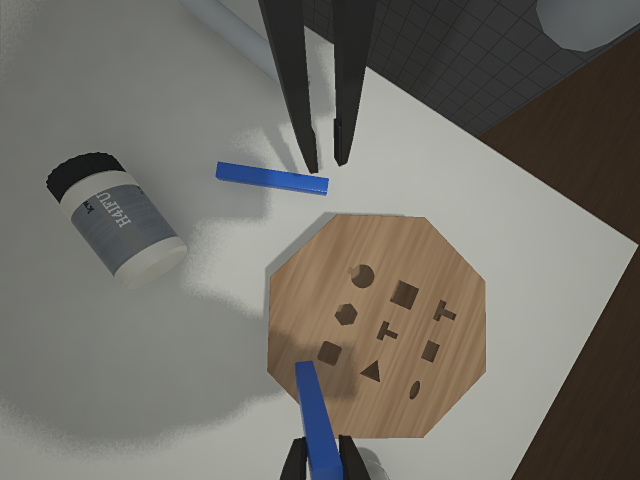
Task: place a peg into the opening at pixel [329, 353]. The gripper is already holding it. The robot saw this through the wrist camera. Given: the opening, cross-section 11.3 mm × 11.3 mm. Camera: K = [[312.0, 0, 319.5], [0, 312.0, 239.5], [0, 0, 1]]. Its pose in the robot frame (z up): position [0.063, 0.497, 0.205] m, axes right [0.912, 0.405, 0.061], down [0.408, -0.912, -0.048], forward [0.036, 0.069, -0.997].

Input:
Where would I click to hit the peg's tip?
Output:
(304, 370)

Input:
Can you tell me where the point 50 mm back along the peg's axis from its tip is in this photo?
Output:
(318, 436)

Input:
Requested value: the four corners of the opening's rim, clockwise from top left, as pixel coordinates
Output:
(324, 339), (342, 347), (334, 366), (316, 358)

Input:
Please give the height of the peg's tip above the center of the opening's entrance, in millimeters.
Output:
4.2 mm

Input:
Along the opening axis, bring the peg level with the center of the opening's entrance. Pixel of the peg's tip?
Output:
(304, 367)

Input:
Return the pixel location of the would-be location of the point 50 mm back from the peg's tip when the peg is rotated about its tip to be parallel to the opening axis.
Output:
(305, 418)

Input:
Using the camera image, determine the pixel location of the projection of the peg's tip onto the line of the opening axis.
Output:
(330, 355)

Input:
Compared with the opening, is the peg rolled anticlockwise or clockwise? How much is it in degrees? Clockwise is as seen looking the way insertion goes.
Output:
Anticlockwise, 27°

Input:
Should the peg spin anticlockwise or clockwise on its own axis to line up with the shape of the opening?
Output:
Clockwise

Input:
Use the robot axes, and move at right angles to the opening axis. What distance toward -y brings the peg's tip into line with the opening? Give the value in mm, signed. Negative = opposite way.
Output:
-12.5

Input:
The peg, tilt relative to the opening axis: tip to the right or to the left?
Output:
Left

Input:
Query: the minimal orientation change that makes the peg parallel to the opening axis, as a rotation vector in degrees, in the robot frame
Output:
[-5, -8, 0]

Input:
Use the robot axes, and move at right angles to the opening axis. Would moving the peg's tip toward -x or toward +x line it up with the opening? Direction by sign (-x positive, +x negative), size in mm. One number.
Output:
-9.8

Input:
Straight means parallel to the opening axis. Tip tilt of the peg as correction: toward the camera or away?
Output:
As correction, the tip should be tilted 9° away from the camera.

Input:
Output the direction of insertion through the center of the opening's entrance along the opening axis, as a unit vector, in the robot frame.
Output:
[0.00, 0.00, -1.00]

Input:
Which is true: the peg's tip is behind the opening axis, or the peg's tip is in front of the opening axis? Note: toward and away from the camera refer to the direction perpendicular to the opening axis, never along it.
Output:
Behind

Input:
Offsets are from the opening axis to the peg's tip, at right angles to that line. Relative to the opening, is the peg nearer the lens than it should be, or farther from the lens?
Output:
Farther

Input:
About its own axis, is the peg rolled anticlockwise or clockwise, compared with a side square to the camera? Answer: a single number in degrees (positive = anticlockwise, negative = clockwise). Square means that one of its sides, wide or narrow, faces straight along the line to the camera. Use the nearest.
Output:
-9

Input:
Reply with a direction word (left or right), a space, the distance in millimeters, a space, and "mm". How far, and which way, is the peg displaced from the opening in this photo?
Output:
left 15.0 mm

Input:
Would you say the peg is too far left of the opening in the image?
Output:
Yes

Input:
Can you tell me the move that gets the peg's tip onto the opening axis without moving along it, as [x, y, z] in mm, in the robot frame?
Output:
[9.8, 12.5, 0.0]

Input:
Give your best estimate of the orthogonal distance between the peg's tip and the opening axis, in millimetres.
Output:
15.9 mm
